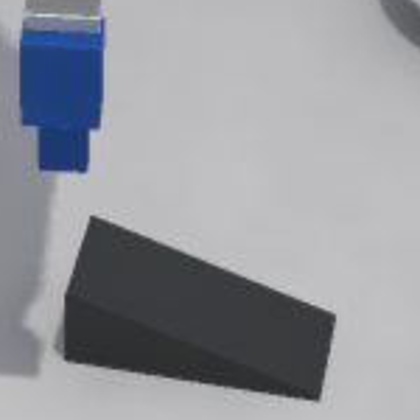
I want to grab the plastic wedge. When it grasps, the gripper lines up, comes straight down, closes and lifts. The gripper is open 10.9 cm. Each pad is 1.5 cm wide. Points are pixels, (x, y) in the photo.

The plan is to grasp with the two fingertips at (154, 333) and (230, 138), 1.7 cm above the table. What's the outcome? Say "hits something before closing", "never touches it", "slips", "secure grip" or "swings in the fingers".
hits something before closing
